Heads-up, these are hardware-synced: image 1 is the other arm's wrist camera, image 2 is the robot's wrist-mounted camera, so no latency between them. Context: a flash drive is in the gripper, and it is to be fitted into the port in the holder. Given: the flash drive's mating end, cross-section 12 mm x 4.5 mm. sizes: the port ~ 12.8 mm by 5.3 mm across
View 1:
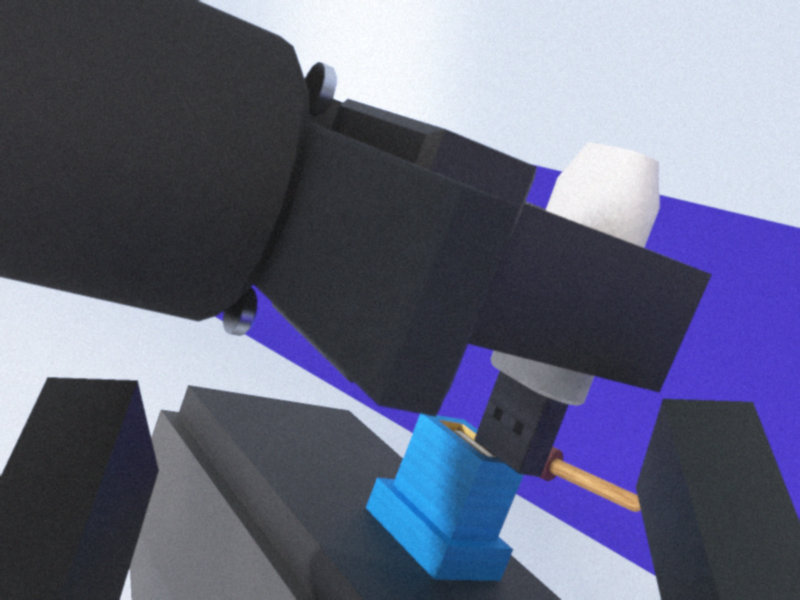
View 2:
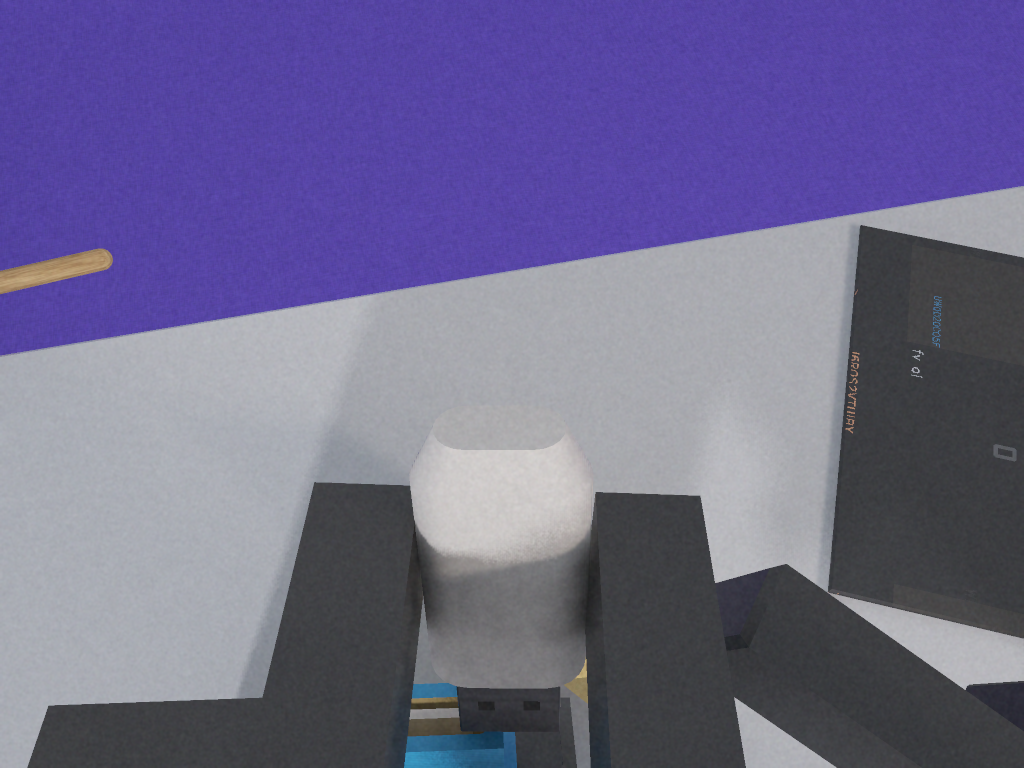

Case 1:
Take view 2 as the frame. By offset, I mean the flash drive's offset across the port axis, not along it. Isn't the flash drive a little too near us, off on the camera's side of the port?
Yes
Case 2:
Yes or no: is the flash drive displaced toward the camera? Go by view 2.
Yes
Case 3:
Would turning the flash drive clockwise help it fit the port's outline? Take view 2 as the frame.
No.
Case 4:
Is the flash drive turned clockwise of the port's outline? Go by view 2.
Yes.
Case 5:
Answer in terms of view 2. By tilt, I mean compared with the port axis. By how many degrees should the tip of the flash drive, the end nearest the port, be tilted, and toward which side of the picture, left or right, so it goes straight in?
2° to the left
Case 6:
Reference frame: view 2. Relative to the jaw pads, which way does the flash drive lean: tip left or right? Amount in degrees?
Right, 3°
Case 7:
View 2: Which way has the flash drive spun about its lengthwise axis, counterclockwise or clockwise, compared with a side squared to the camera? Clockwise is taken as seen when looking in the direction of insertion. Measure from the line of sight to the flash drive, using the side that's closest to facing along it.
Clockwise
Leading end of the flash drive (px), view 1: [506, 458]
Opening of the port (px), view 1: [472, 438]
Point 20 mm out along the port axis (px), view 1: [518, 321]
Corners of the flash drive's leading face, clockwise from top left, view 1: [472, 439], [495, 444], [541, 478], [518, 474]
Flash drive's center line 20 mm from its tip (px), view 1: [553, 332]
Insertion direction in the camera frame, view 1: [-0.35, 0.93, 0.14]
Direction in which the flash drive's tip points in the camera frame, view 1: [-0.33, 0.94, 0.12]
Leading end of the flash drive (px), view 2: [510, 716]
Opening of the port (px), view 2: [433, 716]
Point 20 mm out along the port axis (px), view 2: [426, 614]
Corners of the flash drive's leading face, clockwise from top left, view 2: [462, 700], [559, 700], [559, 733], [460, 732]
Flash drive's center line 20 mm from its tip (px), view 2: [506, 613]
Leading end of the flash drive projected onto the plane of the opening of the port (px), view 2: [510, 722]
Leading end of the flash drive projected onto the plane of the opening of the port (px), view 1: [503, 465]
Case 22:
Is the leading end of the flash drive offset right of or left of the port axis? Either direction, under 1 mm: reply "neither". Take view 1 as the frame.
Right
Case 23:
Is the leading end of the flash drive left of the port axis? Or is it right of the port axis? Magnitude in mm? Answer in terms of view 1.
Right, 5.8 mm
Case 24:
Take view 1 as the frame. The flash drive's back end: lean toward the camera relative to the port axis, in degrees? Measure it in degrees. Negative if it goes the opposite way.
-1
